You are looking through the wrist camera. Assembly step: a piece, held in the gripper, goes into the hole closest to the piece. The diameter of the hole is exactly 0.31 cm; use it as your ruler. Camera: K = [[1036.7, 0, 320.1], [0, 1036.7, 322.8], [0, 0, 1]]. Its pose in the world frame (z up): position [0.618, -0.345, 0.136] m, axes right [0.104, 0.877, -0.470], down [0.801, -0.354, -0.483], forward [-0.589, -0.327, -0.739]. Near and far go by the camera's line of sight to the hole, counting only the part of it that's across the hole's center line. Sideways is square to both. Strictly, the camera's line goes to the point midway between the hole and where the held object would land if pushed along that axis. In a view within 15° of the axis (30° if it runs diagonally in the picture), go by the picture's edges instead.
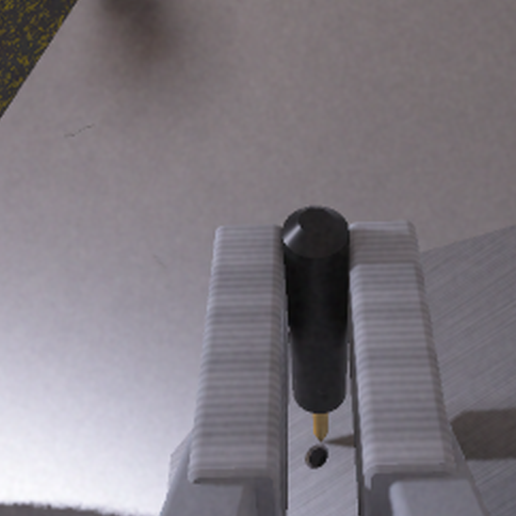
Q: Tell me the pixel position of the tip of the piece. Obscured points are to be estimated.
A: (321, 441)
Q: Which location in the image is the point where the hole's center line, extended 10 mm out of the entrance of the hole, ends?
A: (283, 429)
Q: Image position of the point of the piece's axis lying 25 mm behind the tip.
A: (318, 351)
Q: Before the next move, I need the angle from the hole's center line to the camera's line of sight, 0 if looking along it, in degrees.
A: 38
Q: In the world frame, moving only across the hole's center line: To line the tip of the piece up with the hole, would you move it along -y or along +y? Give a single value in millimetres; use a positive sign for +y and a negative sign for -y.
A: -1.1
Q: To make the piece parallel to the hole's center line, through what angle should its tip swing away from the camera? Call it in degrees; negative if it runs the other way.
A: -19
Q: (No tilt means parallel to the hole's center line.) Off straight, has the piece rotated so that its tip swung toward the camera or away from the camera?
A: Away from the camera
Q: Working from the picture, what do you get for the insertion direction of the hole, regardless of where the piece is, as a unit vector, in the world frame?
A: [0.00, 0.00, -1.00]
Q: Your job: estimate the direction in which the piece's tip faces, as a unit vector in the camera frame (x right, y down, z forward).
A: [0.01, 0.56, 0.83]
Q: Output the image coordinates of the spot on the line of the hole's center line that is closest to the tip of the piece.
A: (316, 455)
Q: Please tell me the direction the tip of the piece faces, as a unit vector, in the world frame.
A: [-0.04, -0.46, -0.89]
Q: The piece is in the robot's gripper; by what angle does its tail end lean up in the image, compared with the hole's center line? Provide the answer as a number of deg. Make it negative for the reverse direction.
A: 20
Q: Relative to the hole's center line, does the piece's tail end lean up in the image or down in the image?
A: up
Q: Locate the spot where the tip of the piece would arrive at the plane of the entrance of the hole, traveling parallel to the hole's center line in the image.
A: (321, 442)
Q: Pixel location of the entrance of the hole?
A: (316, 456)
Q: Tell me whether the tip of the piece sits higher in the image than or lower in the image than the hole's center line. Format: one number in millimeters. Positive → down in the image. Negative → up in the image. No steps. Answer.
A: -2.1
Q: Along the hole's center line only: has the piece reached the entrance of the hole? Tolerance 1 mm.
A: yes
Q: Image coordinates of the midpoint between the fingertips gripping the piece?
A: (317, 287)
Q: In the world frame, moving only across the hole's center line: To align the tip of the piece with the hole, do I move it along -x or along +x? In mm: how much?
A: 2.1 mm +x
